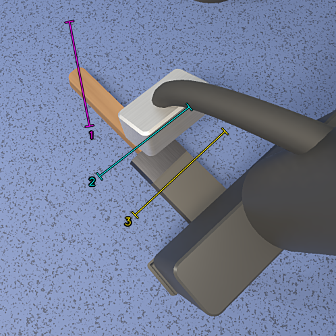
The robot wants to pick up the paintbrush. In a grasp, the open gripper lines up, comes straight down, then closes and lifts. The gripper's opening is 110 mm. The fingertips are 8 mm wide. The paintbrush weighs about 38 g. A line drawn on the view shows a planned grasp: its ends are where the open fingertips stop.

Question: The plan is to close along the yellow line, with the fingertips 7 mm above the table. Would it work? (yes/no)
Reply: yes
